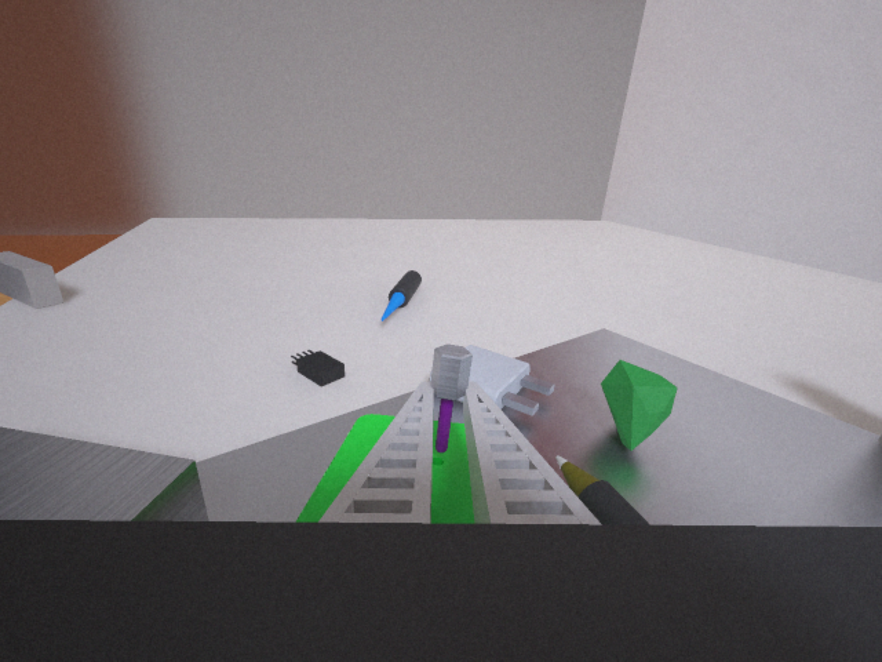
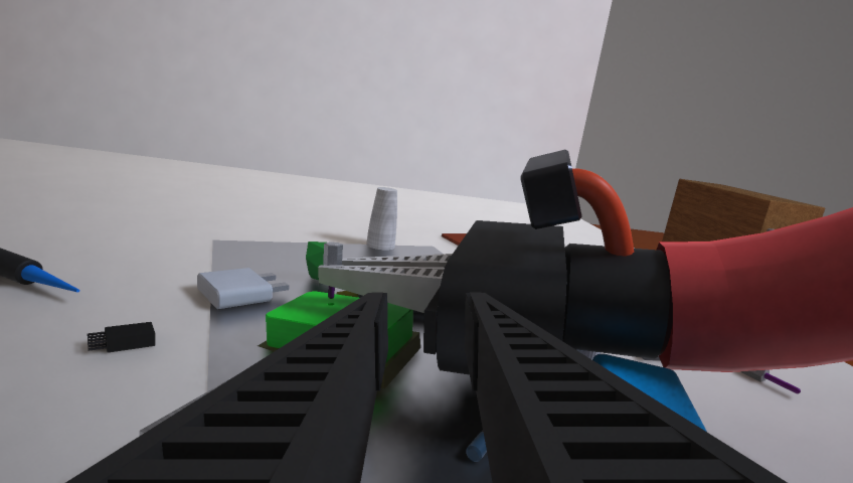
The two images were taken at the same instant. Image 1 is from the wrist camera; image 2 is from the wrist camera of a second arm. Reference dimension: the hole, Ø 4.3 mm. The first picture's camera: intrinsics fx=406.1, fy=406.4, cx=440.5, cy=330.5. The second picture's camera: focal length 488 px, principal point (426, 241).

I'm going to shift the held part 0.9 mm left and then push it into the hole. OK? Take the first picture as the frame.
No. Tilt the held part's rear end 2 deg left and 3 deg farther from the camera, pivoting on its tip. Then make that move, and push it straight in.
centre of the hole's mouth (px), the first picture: (437, 461)
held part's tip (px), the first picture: (440, 451)
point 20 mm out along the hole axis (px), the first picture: (441, 404)
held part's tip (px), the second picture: (331, 298)
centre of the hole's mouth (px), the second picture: (331, 304)
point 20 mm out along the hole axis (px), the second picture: (330, 273)
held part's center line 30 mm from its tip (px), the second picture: (333, 251)
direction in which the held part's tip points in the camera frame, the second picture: [-0.08, 0.98, 0.19]
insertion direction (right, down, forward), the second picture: [-0.02, 0.98, 0.21]
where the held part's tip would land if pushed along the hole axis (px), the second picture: (331, 303)
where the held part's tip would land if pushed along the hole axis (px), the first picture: (440, 460)

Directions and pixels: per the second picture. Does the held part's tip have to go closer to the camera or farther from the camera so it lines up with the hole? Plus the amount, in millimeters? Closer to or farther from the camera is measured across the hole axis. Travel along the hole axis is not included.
closer, 1.0 mm

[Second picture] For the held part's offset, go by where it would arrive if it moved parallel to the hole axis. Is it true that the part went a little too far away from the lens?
Yes
